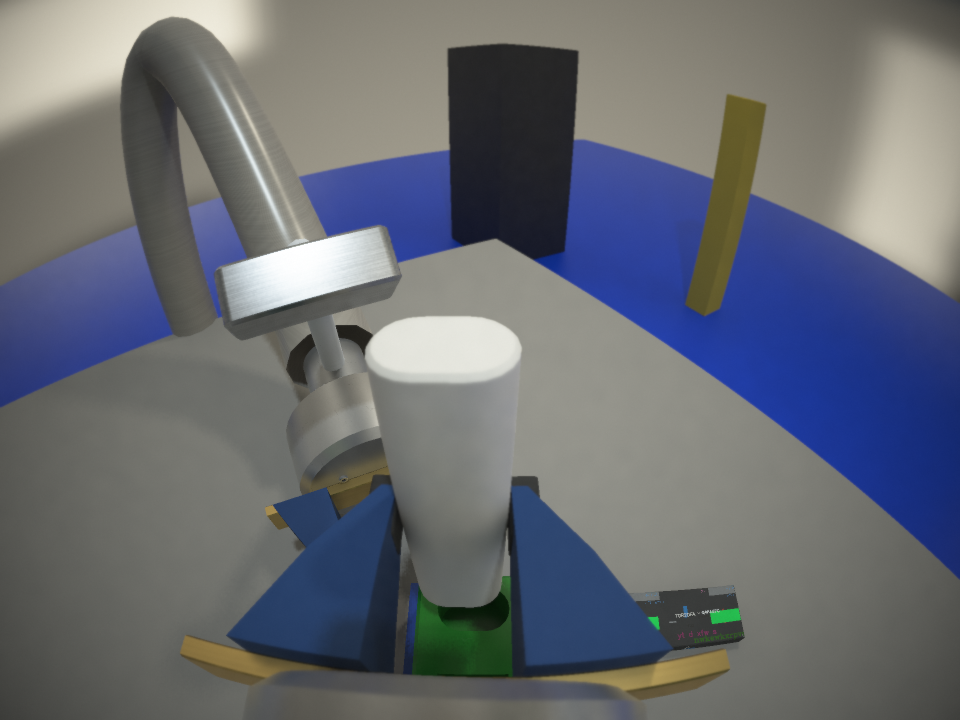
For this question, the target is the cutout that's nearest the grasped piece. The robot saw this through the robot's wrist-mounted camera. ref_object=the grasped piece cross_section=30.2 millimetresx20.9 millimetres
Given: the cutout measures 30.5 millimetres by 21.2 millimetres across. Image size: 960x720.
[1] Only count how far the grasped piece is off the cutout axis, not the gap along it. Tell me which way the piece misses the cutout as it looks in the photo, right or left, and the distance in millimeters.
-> Left, 4 millimeters
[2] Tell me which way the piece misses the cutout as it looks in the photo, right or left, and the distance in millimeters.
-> Left, 4 millimeters
